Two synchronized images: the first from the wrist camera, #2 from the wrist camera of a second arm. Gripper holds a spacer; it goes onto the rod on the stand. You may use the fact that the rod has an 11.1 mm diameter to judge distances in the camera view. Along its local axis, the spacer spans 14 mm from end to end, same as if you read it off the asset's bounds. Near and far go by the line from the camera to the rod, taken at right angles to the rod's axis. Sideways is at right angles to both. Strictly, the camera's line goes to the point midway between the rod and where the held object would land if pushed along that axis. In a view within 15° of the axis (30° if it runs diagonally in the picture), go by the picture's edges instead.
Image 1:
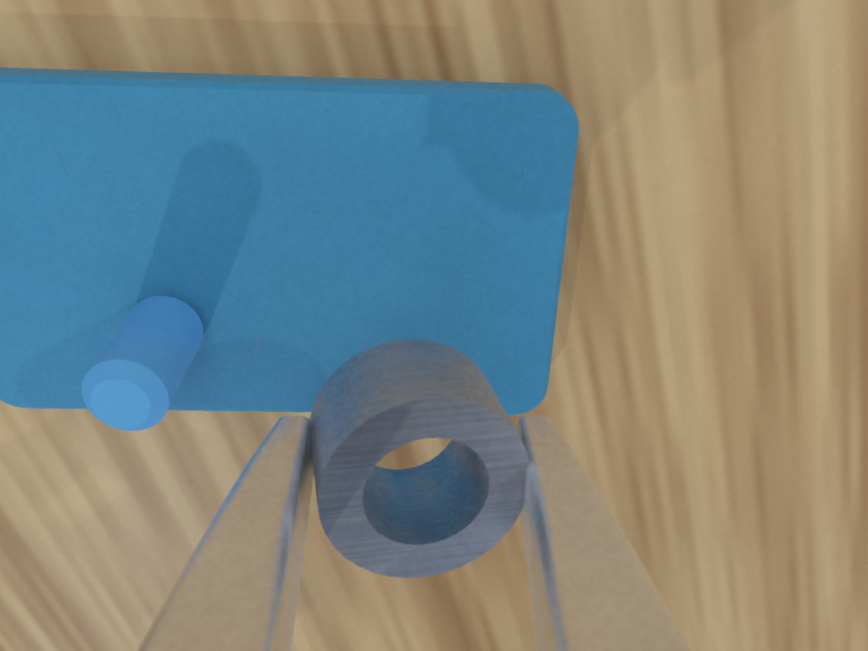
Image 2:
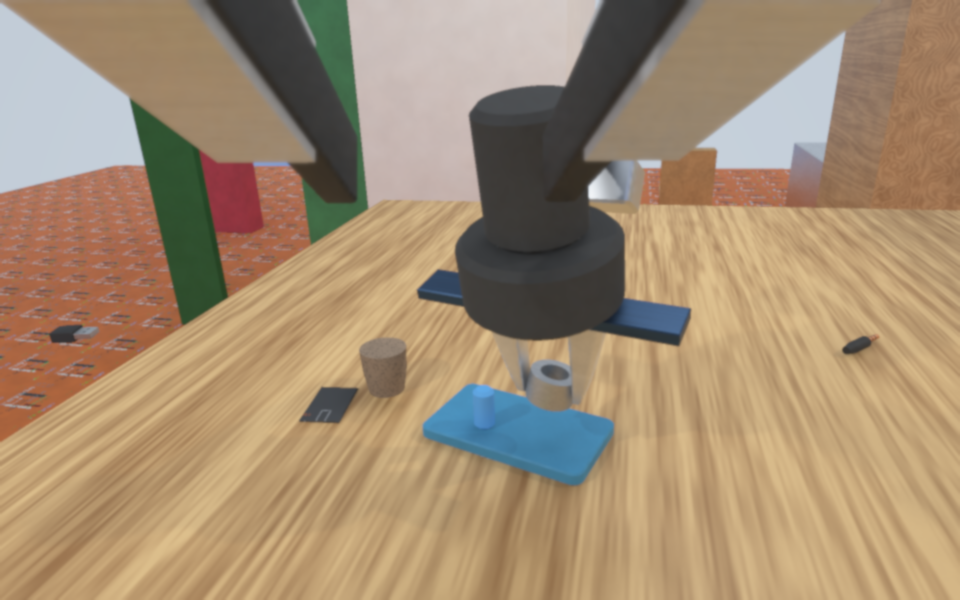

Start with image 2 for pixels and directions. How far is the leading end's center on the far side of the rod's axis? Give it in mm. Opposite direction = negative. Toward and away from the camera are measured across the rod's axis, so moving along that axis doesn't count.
-15.9
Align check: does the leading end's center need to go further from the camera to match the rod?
Yes
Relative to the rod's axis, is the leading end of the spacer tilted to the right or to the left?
Left
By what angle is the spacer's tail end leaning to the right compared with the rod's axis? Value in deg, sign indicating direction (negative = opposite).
+11
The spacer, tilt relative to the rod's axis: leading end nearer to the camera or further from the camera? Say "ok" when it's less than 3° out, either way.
ok
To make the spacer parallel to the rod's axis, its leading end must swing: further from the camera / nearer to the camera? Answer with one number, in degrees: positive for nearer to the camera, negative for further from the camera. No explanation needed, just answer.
+2
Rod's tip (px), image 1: [120, 403]
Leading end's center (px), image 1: [403, 422]
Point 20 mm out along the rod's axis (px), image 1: [55, 511]
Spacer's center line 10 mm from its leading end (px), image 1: [419, 469]
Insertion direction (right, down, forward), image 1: [-0.02, -0.47, 0.88]
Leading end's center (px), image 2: [548, 397]
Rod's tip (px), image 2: [483, 388]
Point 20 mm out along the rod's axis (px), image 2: [482, 353]
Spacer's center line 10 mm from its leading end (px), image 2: [553, 380]
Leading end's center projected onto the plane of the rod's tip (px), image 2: [548, 405]
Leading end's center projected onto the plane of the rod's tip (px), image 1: [404, 403]
